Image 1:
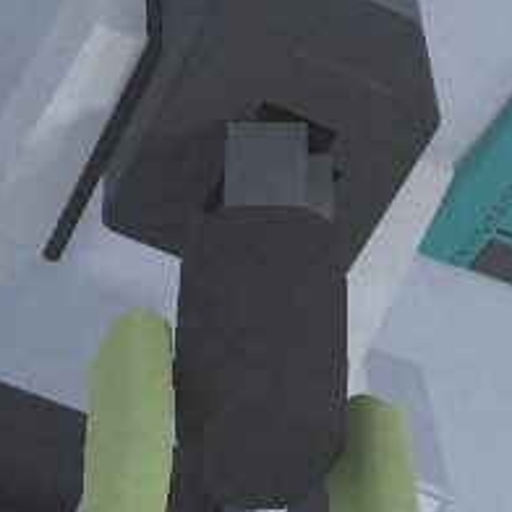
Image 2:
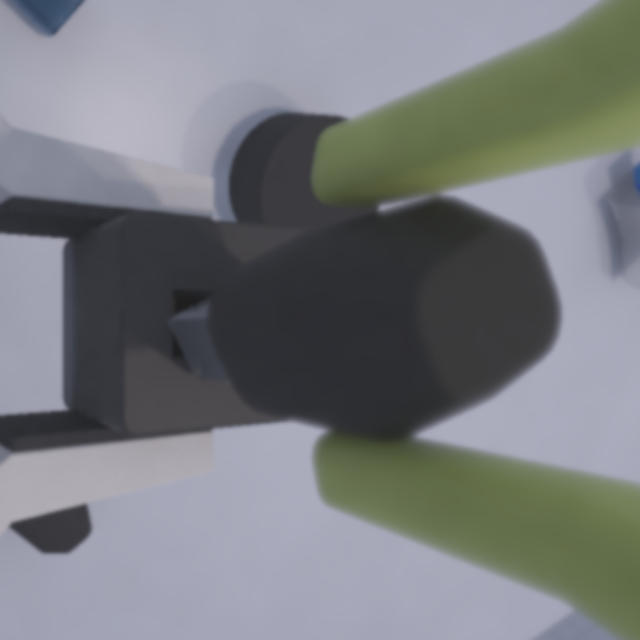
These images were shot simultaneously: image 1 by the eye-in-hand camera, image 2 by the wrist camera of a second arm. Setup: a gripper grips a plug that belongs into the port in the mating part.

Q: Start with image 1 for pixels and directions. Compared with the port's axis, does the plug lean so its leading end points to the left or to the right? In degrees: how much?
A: Right, 3.1°
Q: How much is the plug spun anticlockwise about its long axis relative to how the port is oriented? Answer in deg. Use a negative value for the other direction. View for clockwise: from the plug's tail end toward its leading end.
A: +26.8
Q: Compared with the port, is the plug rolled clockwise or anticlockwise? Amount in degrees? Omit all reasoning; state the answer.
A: Anticlockwise, 26.8°
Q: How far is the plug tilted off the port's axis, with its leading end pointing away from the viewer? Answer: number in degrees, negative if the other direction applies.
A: -3.5
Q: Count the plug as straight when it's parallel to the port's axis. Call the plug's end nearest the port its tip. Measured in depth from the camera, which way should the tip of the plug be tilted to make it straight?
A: Away from the camera
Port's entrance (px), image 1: (268,172)
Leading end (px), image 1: (267,177)
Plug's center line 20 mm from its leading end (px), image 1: (262,323)
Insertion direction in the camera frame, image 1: [-0.01, -0.63, 0.78]
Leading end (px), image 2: (226,323)
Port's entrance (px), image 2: (224,324)
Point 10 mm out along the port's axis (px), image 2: (276,324)
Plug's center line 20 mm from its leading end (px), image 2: (332,319)
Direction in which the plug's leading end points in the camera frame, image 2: [-0.44, 0.02, 0.90]
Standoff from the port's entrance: 0.7 mm
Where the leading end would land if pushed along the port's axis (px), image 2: (223,323)
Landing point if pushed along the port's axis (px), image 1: (267,173)
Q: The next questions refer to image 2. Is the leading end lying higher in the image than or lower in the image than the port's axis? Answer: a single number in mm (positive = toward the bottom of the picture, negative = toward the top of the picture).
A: -0.1
